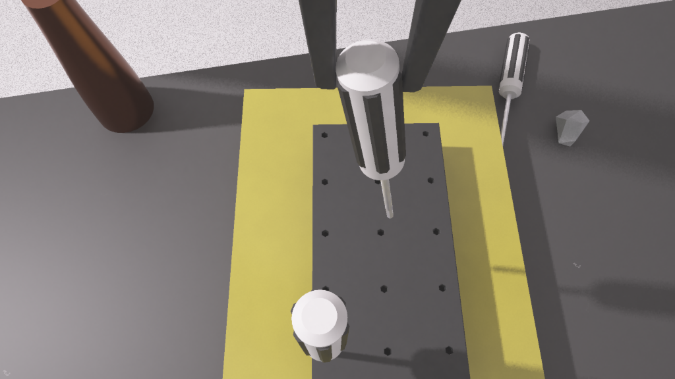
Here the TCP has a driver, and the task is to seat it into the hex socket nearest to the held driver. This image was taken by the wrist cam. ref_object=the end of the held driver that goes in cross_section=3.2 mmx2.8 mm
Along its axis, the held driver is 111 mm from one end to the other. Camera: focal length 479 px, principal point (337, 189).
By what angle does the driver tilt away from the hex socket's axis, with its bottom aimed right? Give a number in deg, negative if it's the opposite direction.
9
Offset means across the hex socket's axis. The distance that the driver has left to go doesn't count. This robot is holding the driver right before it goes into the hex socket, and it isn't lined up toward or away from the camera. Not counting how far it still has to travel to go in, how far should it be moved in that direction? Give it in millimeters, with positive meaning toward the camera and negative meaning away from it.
-6.0 mm
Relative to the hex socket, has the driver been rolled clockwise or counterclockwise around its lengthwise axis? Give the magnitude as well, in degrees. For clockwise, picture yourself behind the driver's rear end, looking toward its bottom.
Unclear from this view: somewhere between 39 degrees clockwise and 3 degrees counterclockwise. A closer look or another angle would help.
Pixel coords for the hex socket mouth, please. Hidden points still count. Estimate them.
(381, 232)
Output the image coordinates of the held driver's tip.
(390, 215)
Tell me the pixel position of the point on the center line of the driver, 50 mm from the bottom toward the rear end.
(382, 166)
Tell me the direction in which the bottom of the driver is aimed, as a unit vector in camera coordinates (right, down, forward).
[0.15, 0.41, 0.90]
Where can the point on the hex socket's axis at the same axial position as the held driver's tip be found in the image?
(388, 202)
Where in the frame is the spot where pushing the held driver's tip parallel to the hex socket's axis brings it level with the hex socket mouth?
(382, 243)
